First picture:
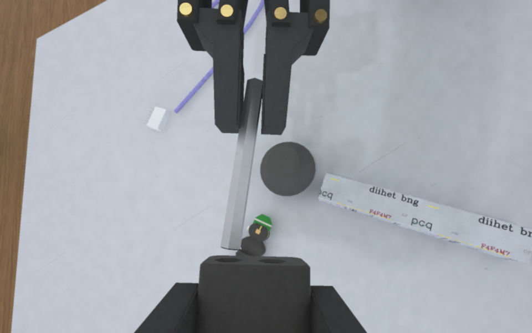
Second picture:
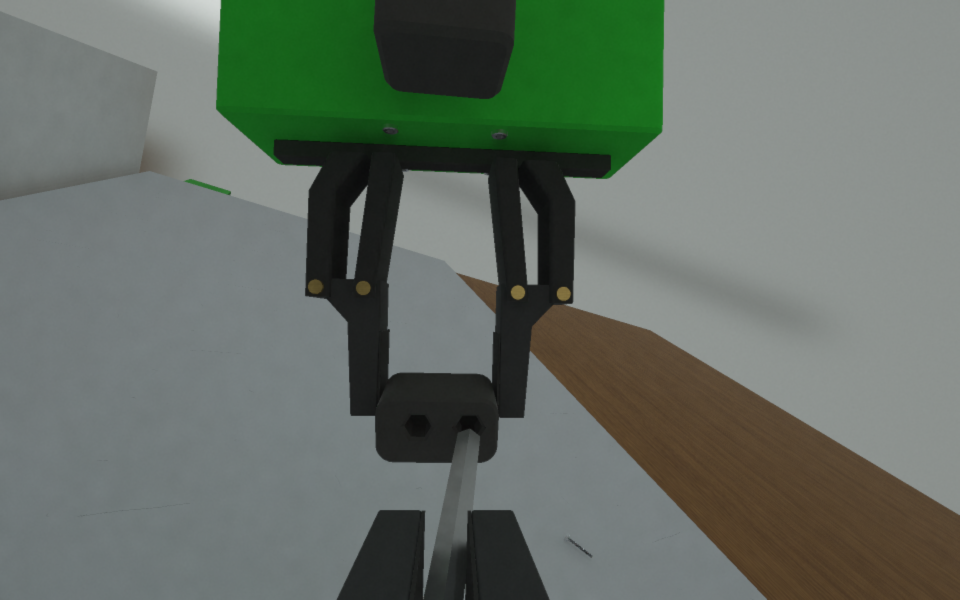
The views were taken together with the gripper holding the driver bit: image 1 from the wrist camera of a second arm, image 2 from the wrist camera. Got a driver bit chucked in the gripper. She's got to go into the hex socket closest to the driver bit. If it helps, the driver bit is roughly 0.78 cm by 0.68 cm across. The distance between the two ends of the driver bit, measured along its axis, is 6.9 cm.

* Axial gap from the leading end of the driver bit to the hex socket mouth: 3.7 mm
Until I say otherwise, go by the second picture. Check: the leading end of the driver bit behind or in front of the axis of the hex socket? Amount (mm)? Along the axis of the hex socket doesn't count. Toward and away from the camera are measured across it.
Behind, 2.0 mm
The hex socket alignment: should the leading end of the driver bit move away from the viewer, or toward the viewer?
Toward
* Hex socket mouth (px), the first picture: (228, 260)
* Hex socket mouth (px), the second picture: (468, 427)
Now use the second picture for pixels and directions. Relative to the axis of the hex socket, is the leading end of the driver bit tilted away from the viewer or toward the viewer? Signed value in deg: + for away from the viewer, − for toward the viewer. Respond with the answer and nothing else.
1
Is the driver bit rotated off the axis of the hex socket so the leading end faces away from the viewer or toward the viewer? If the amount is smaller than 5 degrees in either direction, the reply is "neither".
neither
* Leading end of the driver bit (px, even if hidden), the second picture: (468, 439)
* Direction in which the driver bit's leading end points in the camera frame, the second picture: [0.05, -0.18, 0.98]
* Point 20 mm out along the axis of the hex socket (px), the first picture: (231, 204)
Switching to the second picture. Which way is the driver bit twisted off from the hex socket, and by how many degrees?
Counterclockwise, 23°
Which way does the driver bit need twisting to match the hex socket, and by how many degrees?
Clockwise, 23°
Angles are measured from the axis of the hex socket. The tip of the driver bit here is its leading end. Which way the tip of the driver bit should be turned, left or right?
It should be turned to the left.
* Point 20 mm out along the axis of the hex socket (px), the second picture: (471, 462)
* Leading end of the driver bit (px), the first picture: (230, 248)
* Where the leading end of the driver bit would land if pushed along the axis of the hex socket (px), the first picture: (229, 259)
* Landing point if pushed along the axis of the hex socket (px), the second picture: (467, 434)
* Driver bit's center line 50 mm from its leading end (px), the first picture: (249, 123)
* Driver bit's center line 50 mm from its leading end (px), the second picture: (449, 563)
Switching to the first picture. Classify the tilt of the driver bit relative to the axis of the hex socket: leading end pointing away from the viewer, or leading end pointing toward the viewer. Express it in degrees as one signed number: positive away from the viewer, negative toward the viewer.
1
